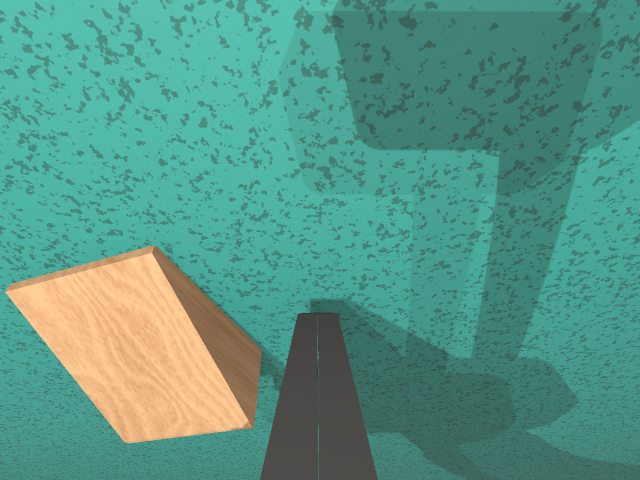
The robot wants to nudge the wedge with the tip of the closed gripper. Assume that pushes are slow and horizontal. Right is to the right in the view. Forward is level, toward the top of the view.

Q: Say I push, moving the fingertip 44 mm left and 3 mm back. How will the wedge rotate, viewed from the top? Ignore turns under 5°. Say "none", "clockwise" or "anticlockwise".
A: anticlockwise

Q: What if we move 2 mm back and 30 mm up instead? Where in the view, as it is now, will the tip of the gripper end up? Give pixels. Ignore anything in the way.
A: (318, 420)
